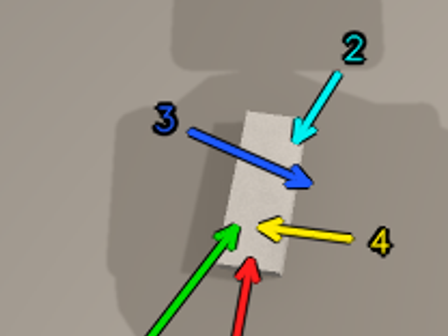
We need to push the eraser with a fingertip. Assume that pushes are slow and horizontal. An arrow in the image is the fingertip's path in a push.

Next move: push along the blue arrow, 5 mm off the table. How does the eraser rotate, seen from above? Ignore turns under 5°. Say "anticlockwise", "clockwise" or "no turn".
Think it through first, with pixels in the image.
The push goes from (191, 132) to (307, 183).
In the image, it goes mostly right.
The center of mass is at (264, 191).
The push's line passes above the center of mass.
Pushing right, above the center of mass, turns it clockwise.
Answer: clockwise
